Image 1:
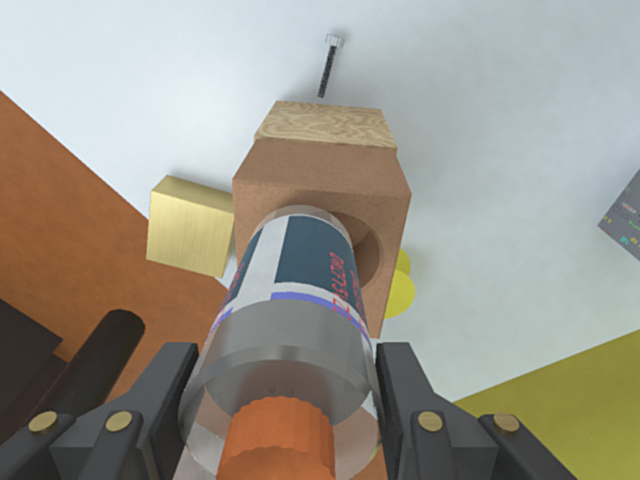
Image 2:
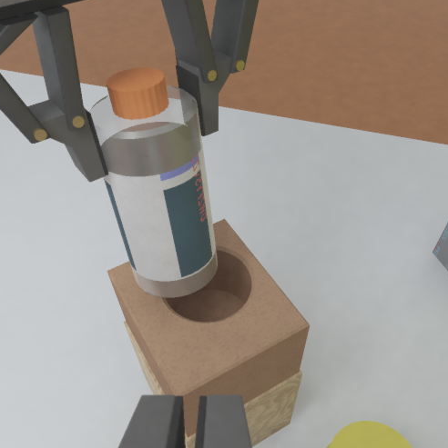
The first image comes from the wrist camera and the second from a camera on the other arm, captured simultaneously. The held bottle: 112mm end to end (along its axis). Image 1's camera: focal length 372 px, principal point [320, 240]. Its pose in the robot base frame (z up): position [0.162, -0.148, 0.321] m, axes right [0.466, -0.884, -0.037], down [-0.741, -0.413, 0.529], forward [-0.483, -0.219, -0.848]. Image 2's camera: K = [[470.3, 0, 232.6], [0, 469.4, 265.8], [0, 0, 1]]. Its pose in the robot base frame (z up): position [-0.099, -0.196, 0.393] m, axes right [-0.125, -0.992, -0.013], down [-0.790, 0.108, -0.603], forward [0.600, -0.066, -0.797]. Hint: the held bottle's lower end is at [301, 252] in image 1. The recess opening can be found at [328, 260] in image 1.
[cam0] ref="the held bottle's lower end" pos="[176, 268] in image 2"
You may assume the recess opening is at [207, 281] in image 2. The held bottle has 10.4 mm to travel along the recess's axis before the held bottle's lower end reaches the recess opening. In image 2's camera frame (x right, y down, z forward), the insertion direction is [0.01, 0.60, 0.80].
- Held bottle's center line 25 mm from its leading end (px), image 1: [298, 277]
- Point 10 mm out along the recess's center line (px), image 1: [328, 272]
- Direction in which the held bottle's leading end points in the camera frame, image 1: [0.00, -0.39, 0.92]
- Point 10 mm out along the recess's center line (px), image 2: [206, 271]
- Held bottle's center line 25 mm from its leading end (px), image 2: [169, 236]
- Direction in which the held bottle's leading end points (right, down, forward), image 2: [0.07, 0.71, 0.70]
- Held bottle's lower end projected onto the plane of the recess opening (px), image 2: [178, 279]
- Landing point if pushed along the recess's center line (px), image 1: [302, 240]
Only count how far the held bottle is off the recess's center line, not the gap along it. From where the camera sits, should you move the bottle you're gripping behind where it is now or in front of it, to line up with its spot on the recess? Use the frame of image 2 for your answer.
In front
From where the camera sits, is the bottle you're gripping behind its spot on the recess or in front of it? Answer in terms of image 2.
Behind
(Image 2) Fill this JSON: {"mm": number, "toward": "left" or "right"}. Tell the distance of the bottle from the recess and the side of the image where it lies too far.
{"mm": 16.8, "toward": "left"}
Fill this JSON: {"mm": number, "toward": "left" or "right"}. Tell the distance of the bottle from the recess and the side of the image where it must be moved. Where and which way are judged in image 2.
{"mm": 16.8, "toward": "right"}
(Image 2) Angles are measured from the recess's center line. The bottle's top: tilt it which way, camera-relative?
Toward the camera.
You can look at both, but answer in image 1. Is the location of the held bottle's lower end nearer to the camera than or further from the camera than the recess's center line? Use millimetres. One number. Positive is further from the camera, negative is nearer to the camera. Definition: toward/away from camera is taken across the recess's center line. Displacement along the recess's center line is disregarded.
-10.7
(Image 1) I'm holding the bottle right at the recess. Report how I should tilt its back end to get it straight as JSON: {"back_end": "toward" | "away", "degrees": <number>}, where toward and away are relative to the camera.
{"back_end": "away", "degrees": 9}
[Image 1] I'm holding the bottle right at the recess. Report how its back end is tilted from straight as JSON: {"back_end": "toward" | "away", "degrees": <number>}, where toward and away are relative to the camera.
{"back_end": "toward", "degrees": 9}
